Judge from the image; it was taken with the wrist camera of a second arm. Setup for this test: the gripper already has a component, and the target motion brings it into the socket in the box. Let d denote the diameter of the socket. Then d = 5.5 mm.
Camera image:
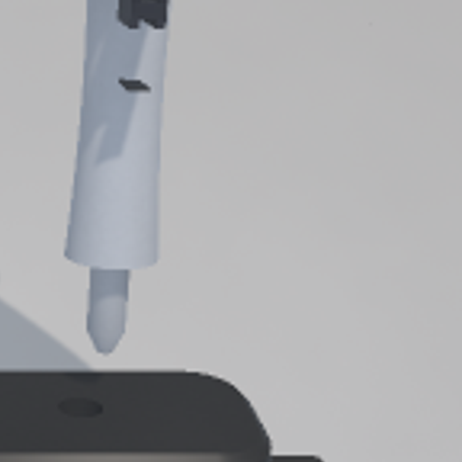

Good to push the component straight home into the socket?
Not yet. Swing the component's tail end 4 deg closer to the camera, pivoting on its leading end. Move the component 2.5 mm left and 4.7 mm closer to the camera. Then guide it straight in.
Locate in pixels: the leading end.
(104, 351)
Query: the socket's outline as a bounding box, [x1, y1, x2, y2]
[58, 397, 102, 417]
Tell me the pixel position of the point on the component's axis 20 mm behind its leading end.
(115, 196)
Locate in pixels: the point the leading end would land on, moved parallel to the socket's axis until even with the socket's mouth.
(101, 392)
